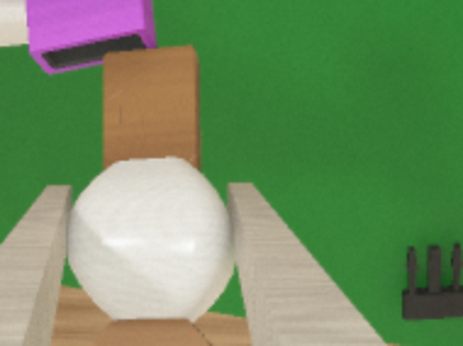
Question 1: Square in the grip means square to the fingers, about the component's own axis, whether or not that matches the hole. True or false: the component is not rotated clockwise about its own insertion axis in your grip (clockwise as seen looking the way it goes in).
True
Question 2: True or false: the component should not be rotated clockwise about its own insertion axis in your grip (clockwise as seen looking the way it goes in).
False
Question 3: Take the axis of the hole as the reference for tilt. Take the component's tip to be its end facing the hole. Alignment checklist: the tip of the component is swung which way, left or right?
right
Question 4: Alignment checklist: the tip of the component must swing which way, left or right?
left
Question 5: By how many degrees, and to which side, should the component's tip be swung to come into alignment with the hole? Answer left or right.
5 degrees, left
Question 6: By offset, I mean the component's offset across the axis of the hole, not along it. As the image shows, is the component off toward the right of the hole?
Yes
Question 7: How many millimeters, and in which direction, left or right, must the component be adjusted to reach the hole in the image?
10.2 mm, left
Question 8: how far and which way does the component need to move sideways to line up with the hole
10.2 mm left
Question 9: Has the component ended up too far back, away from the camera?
Yes
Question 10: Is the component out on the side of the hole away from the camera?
Yes
